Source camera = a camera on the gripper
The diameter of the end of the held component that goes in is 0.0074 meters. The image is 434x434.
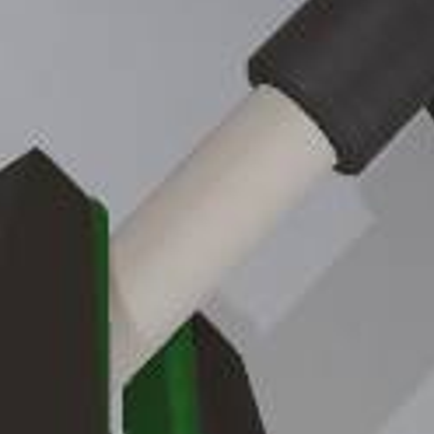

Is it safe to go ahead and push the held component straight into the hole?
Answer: Yes. It's lined up and straight, so slide it straight in.
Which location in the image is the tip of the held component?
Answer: (297, 123)
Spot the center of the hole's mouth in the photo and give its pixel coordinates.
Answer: (298, 120)
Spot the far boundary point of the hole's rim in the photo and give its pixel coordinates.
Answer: (289, 129)
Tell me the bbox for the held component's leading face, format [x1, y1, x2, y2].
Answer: [259, 83, 337, 164]
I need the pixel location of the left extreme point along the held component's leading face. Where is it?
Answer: (260, 84)
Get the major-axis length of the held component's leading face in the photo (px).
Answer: 109 px
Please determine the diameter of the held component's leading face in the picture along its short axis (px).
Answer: 24 px
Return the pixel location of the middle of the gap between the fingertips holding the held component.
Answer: (114, 261)
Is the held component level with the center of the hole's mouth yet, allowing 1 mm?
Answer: yes
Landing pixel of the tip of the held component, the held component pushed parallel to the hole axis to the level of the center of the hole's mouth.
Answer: (299, 122)
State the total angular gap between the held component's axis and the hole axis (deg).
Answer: 0 degrees
